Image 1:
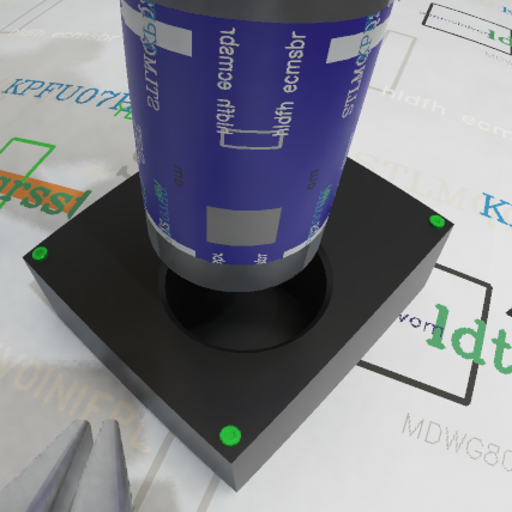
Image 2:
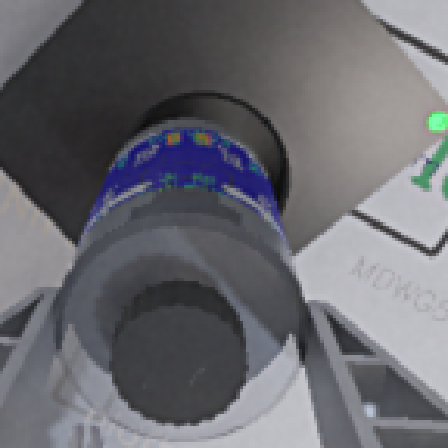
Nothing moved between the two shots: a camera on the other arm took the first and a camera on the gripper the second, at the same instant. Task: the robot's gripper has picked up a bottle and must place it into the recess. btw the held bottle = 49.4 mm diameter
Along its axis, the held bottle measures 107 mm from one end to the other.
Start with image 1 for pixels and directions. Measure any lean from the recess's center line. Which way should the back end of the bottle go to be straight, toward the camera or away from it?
Away from the camera, by 3°.
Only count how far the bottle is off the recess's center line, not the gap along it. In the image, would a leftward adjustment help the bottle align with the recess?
No
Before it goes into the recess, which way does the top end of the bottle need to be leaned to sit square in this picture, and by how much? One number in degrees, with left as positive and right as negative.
4°
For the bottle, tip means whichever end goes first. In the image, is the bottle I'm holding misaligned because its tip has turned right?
No
